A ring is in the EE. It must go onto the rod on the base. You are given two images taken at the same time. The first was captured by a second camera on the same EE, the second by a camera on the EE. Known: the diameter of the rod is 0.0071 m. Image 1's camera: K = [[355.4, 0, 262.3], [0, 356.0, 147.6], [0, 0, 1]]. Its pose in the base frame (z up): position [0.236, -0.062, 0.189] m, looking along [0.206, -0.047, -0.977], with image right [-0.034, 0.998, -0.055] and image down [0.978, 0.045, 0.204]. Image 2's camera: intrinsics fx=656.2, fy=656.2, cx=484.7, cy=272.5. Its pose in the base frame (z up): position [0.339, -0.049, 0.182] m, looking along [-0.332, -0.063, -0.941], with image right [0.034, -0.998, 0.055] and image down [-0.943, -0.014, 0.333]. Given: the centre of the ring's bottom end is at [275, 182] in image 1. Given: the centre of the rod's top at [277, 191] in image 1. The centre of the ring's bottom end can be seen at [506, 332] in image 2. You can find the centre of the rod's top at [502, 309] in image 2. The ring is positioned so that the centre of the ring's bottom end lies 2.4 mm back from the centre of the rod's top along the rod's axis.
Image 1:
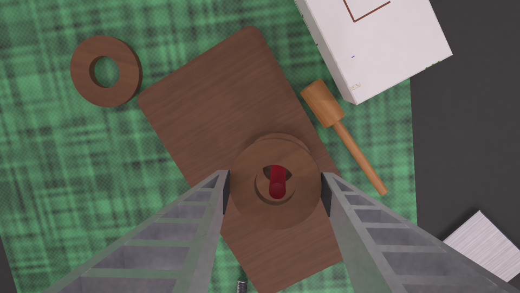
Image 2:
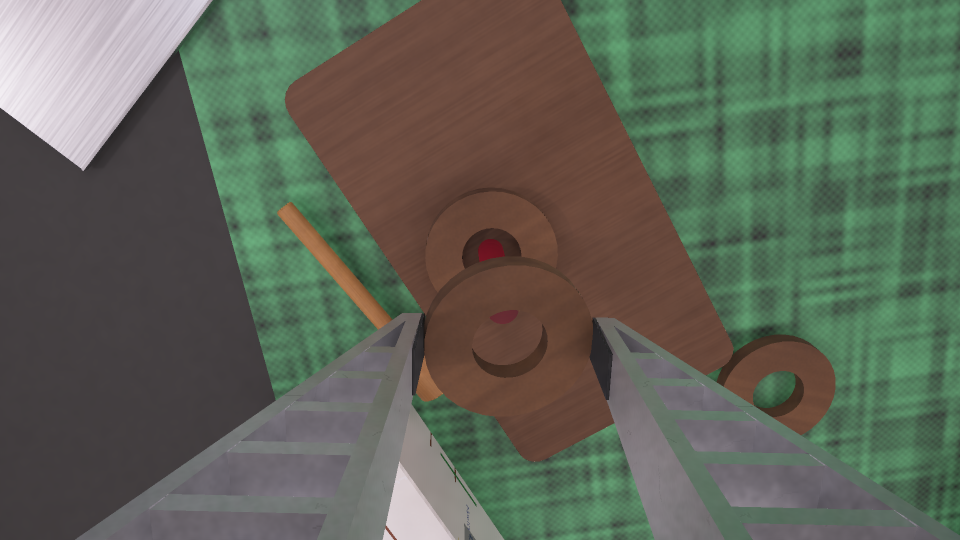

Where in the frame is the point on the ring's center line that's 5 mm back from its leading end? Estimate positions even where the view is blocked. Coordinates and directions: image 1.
[274, 185]

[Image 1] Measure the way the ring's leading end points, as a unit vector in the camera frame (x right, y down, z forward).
[0.14, -0.14, 0.98]

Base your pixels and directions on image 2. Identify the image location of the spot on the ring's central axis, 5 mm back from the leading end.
[509, 343]

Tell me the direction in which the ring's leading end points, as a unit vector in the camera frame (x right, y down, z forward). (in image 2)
[-0.14, -0.39, 0.91]

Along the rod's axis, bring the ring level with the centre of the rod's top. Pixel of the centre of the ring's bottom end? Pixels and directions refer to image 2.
[505, 328]

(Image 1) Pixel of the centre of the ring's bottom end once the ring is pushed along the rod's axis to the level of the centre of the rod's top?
[276, 180]

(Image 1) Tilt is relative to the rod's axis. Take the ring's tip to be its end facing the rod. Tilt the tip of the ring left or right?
Left

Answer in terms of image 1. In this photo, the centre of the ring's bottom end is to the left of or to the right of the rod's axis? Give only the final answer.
Left

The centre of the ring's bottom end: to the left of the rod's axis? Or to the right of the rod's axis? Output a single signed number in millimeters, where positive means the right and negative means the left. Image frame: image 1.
-0.8

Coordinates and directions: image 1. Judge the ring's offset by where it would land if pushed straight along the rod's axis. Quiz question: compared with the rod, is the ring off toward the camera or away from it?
Toward it

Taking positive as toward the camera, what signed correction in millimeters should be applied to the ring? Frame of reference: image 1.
-4.6 mm

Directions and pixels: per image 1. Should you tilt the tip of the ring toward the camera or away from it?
toward

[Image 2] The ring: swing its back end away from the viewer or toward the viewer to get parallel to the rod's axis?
Toward

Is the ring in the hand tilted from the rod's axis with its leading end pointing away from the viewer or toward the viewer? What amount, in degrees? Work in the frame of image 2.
4.3 degrees toward
